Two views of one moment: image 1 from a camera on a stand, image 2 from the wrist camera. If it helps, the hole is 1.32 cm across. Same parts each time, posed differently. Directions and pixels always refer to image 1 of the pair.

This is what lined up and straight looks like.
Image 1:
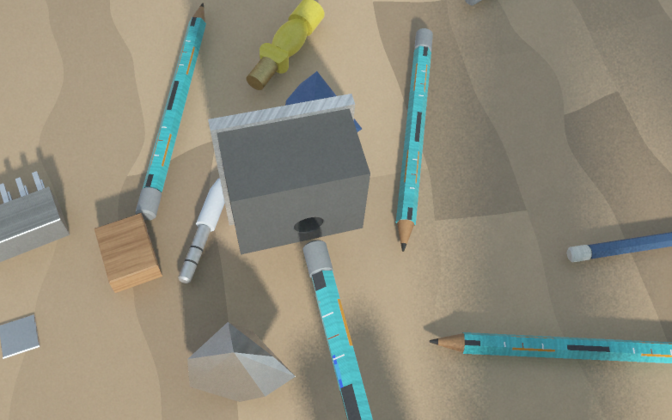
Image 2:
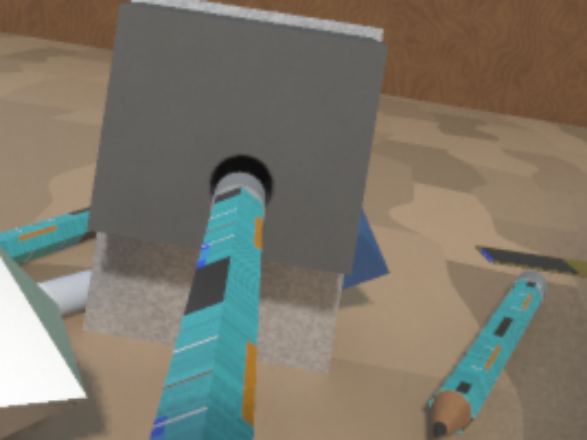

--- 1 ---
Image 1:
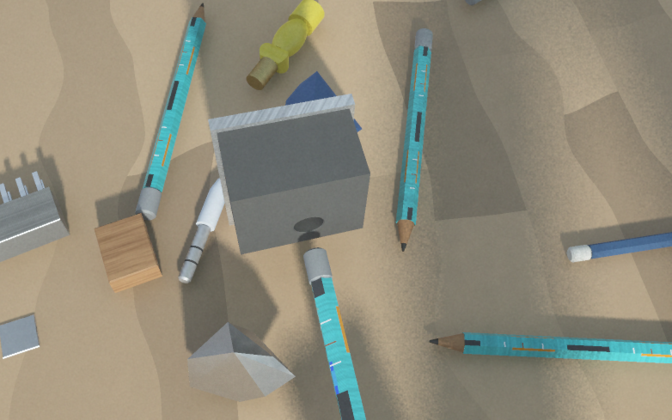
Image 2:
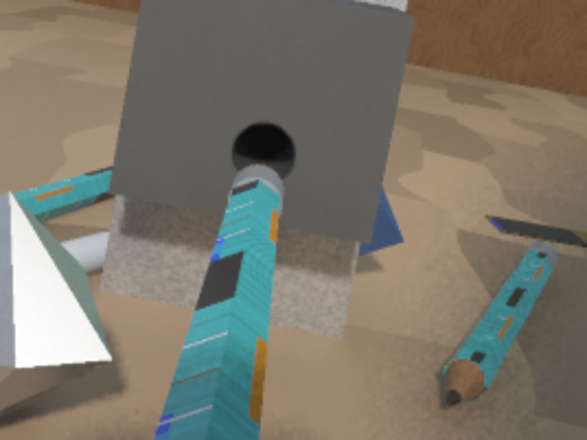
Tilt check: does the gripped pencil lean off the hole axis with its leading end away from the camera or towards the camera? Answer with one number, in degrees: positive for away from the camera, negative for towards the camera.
1

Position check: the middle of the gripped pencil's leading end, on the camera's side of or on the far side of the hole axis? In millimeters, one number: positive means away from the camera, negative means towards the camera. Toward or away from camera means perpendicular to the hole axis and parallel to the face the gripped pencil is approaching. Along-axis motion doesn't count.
4.7

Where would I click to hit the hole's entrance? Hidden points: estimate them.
[308, 225]

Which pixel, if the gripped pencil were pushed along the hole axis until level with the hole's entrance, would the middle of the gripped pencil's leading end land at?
[308, 230]

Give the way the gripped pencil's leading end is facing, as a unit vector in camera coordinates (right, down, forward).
[-0.24, -0.82, 0.52]

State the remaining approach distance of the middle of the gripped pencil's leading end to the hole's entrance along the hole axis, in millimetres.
10.8 mm

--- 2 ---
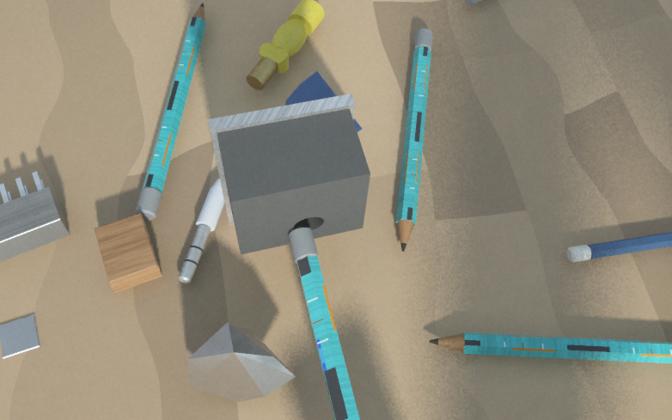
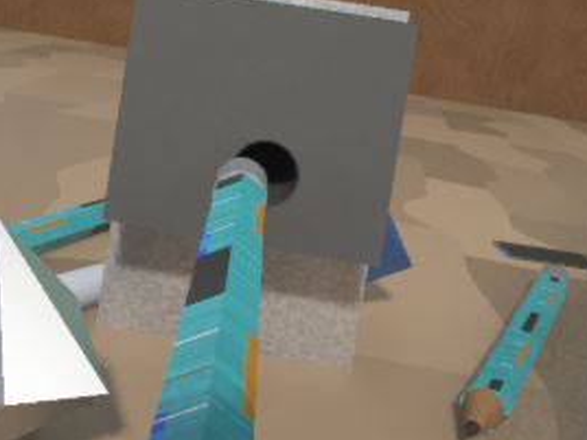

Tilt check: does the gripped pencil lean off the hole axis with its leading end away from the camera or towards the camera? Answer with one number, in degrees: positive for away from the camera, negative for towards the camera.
-1

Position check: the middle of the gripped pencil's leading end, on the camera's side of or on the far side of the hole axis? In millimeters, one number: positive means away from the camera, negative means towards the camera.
1.6

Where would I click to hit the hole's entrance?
[308, 225]

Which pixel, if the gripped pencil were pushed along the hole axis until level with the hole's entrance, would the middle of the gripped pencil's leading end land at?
[299, 229]

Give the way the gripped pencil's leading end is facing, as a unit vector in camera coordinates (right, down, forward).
[-0.27, -0.84, 0.48]

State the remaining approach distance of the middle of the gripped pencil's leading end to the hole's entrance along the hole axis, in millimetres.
0.8 mm

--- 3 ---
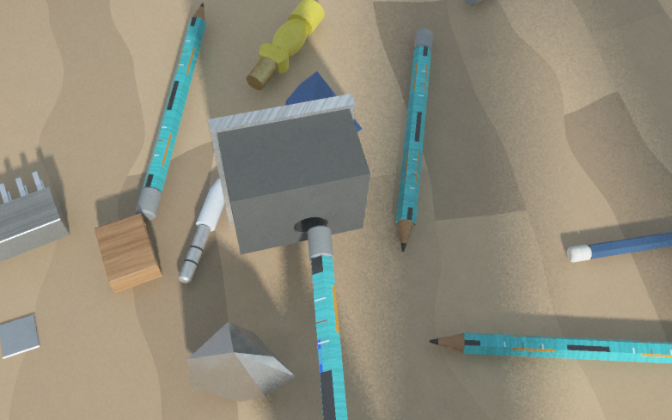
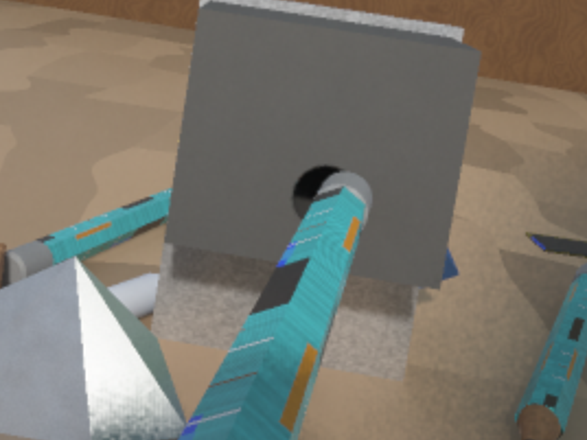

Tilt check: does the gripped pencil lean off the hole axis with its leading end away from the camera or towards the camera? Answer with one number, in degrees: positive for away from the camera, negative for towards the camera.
2

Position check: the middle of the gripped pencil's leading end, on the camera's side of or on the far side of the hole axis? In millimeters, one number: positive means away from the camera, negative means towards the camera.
-1.8

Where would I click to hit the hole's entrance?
[308, 225]

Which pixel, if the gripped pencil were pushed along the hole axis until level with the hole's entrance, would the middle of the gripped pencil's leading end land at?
[316, 221]

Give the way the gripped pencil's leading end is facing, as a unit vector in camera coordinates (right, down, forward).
[-0.11, -0.84, 0.53]

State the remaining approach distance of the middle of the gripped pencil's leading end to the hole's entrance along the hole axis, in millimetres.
4.2 mm
